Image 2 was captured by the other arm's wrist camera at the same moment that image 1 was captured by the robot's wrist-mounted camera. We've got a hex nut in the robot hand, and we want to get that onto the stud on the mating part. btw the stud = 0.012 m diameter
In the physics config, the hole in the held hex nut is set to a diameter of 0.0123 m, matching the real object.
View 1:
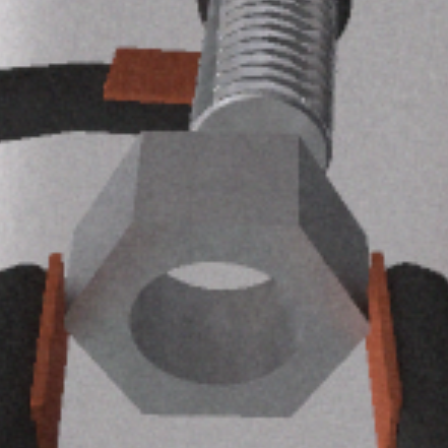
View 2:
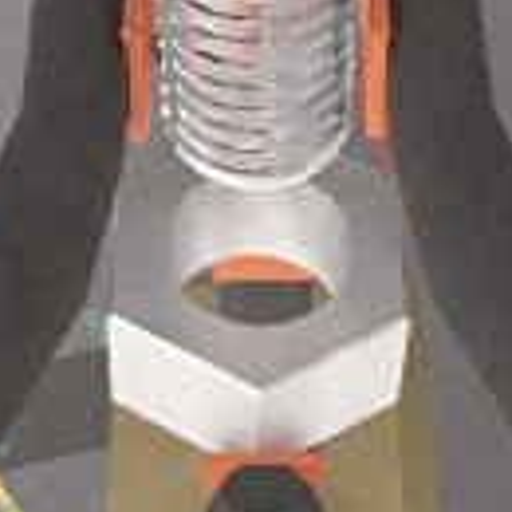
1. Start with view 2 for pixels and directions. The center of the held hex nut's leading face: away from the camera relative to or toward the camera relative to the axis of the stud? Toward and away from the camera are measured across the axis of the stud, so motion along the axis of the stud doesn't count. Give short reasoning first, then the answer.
View 2: leading end at (258,244), stud at (258,119)
View 1: leading end at (221,231), stud at (259,154)
Let g be the gap along the axis, d the offset away from view 2's camera, and s the offset to the right in view 2
s ≈ -0.1 mm
In view 2 it looks 8.2 mm out along the axis: 0.65 g - 0.76 d = 8.2
In view 1 it looks -2.3 mm across the axis (right is positive): 1.0 d - 0.06 s = -2.3
Solving: g = 9.9 mm, d = -2.3 mm
Answer: Toward
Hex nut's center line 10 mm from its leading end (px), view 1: (216,324)
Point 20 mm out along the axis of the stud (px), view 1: (243,322)
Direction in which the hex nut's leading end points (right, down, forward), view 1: [0.00, -0.70, 0.72]
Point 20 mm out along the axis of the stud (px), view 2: (260,305)
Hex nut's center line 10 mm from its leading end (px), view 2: (254,327)
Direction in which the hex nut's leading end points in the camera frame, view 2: [0.03, -0.69, -0.72]
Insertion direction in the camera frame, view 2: [0.00, -0.72, -0.69]
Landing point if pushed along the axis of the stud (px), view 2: (257,147)
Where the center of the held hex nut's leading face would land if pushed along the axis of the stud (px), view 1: (230,153)
